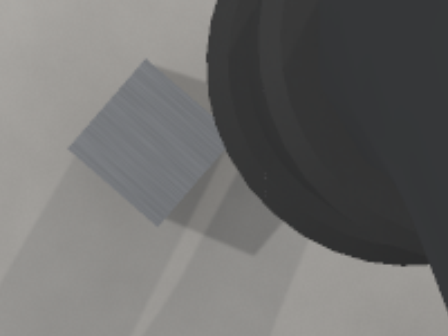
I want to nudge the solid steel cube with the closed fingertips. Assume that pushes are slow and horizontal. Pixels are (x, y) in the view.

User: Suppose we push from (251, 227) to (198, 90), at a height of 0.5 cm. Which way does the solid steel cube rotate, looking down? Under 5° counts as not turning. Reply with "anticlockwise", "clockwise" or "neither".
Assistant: anticlockwise
